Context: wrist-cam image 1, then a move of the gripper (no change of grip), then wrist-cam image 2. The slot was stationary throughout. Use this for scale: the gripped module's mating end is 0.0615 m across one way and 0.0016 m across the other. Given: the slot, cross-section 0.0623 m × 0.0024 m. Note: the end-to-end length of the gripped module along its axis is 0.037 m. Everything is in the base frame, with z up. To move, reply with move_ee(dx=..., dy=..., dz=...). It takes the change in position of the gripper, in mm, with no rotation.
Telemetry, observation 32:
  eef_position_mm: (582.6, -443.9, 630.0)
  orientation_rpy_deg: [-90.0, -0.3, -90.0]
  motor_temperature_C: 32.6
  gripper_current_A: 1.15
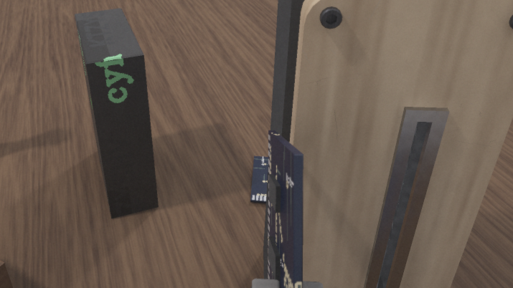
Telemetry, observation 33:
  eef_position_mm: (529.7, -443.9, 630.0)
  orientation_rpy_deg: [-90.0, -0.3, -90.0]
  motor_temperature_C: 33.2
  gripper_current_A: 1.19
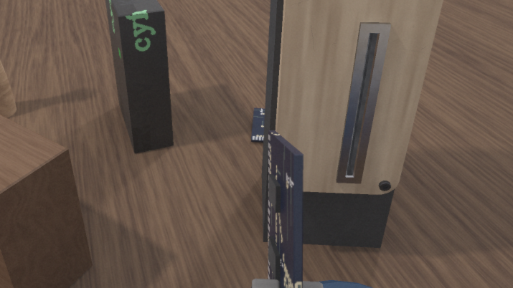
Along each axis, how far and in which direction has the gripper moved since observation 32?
(-52.9, 0.0, 0.0)
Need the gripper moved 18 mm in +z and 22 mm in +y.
move_ee(dx=0.0, dy=22.0, dz=18.0)
